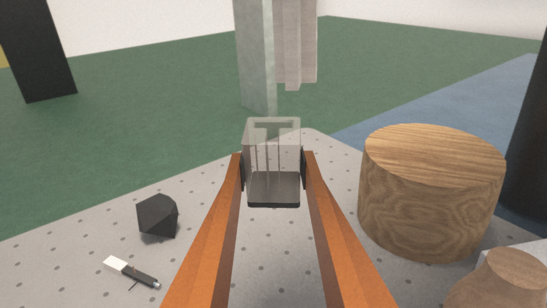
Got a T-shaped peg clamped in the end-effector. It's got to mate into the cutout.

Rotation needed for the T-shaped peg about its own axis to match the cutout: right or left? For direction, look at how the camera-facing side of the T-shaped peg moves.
Right
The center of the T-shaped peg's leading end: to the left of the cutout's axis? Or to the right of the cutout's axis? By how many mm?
Right, 11.3 mm
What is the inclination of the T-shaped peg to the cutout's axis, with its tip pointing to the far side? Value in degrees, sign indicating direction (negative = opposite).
-6
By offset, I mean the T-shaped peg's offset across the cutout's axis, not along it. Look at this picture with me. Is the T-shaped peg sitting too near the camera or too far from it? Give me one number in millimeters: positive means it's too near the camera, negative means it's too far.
-6.1 mm
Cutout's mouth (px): [272, 129]
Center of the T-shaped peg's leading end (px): [294, 84]
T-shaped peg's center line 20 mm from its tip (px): [293, 40]
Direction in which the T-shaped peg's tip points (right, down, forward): [0.05, 0.89, 0.46]
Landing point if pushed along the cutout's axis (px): [294, 123]
